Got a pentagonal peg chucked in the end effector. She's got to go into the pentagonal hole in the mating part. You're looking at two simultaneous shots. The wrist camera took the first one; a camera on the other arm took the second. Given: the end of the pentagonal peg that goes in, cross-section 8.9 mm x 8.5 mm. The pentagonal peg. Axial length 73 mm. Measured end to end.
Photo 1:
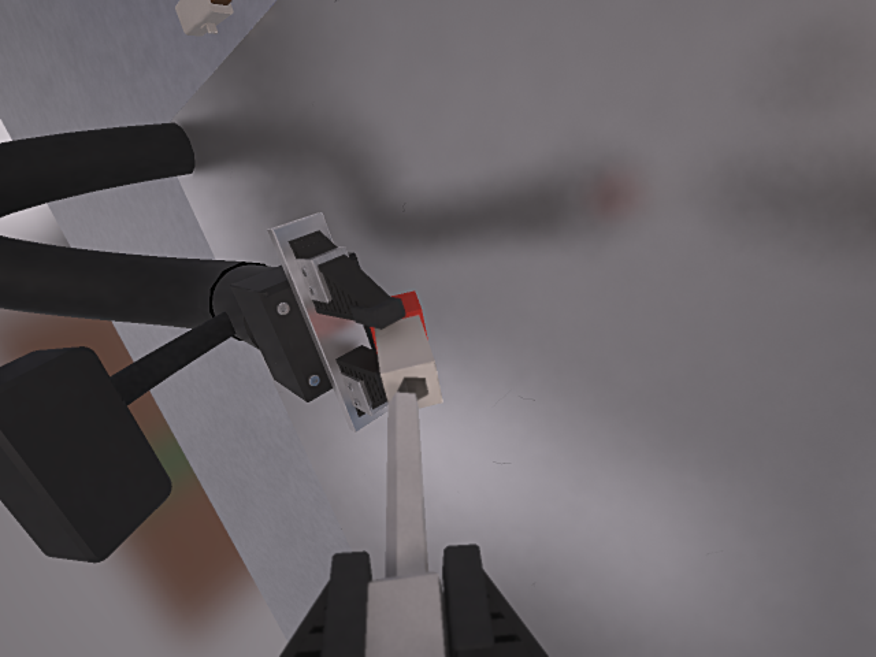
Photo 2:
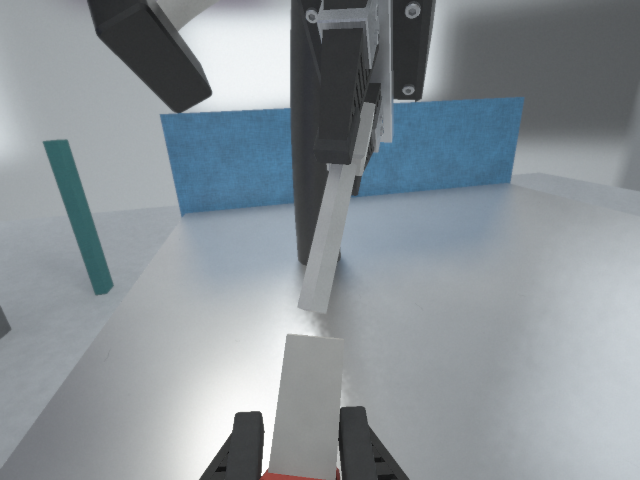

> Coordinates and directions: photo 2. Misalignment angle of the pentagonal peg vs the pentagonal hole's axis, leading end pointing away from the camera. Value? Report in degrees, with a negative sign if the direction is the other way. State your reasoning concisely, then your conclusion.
Leading end at [311, 311]
30 mm back along its center line: [332, 219]
If it were straight, that would be at [321, 222]
The difference has a component of 5.7 px toward the camera
At about 1.42 px/mm, that's 5.7 / 1.42 = 4.0 mm
Its back end leans asin(4.0 / 30) = 8° that way, so its leading end points away from the camera
So: 8

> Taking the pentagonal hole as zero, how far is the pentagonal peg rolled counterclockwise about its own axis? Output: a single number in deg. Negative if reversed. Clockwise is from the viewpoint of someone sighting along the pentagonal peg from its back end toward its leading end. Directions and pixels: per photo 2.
-1

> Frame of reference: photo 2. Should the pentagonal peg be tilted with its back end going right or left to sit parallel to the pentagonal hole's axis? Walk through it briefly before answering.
Leading end at [311, 311]
30 mm back along its center line: [332, 219]
If it were straight, that would be at [321, 222]
The difference has a component of 10.5 px right
At about 3.01 px/mm, that's 10.5 / 3.01 = 3.5 mm
Its back end leans asin(3.5 / 30) = 7° that way, so its leading end points left
So: Left

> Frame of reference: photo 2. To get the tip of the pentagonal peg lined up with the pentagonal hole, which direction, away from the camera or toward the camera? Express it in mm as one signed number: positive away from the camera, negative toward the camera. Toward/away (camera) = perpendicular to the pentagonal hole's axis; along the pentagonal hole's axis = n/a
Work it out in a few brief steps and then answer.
Photo 2: leading end at [311, 311], pentagonal hole at [316, 339]
Photo 1: leading end at [403, 402], pentagonal hole at [413, 389]
Let g be the gap along the axis, d the offset away from photo 2's camera, and s the offset to the right in photo 2
s ≈ -2.2 mm
In photo 2 it looks 8.1 mm out along the axis: 0.99 g - 0.13 d = 8.1
In photo 1 it looks -3.4 mm across the axis (right is positive): 1.0 d + 0.06 s = -3.4
Solving: g = 7.8 mm, d = -3.3 mm
So: 3.3
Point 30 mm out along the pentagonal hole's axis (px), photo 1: [429, 460]
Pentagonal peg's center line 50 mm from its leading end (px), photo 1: [408, 587]
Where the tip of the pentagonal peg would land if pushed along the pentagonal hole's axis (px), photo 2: [309, 337]
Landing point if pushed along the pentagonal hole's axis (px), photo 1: [400, 386]
